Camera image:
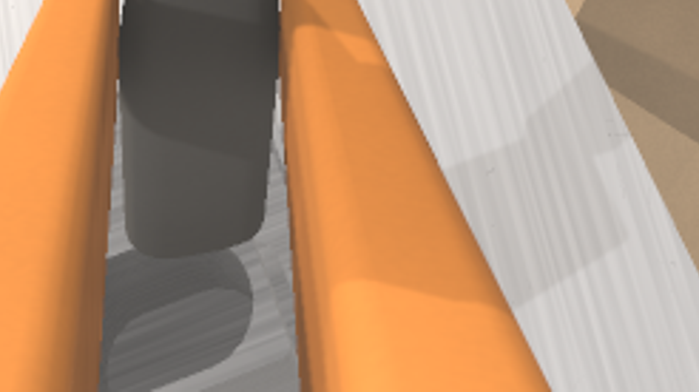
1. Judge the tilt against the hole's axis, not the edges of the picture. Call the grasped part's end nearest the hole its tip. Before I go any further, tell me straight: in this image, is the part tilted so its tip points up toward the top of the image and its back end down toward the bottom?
No
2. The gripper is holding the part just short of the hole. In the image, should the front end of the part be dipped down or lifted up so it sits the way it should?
up
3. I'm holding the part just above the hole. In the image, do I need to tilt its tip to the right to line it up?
Yes
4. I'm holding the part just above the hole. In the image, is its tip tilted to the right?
No
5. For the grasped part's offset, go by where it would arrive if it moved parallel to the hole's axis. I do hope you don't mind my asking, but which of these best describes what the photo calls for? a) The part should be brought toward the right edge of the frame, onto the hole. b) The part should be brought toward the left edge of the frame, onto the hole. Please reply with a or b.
b
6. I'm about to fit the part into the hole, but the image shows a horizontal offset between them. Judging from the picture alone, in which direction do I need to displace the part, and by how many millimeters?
Left, 4.4 mm.
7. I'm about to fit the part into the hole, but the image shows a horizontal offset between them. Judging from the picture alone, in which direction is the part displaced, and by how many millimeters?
Right, 4.4 mm.
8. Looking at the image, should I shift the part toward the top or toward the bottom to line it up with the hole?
Shift it toward the bottom of the image.
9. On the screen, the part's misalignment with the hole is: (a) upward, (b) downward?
(a) upward
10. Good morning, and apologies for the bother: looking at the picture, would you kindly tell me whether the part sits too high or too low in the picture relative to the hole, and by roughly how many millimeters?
Too high, by 7.2 mm
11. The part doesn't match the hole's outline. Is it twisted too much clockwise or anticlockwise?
clockwise
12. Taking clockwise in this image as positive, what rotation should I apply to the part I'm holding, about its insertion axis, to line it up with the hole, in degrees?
-8°
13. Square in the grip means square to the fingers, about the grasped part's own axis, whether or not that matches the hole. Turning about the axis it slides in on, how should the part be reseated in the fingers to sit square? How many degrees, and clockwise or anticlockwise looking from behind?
12 degrees clockwise
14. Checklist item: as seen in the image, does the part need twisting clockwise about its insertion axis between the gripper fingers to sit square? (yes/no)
Yes
